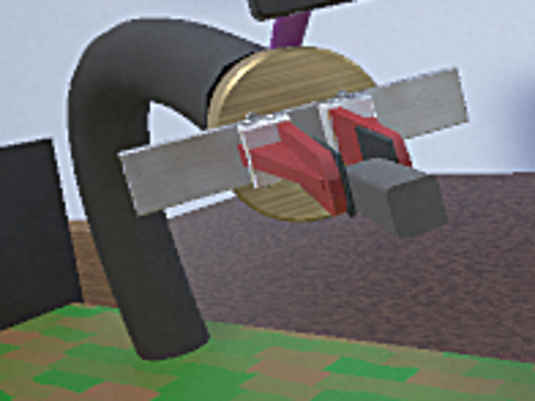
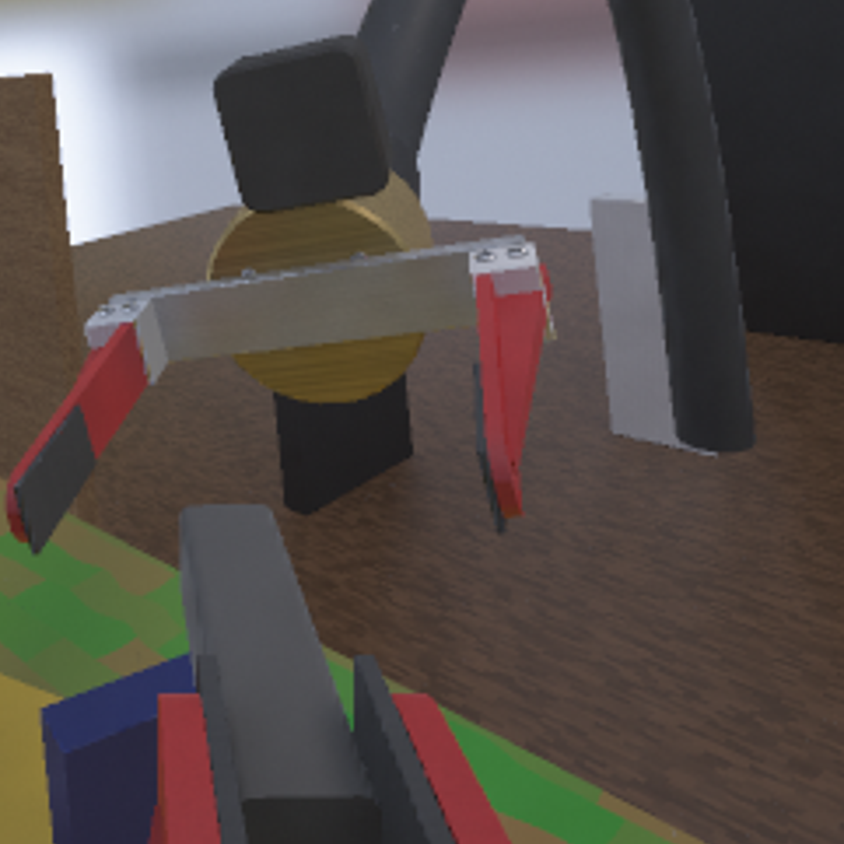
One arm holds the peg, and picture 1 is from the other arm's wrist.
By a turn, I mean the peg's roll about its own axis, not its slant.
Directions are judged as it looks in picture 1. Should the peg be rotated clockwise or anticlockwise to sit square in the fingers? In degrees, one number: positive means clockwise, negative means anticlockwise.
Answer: 0

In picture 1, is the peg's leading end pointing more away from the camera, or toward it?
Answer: toward
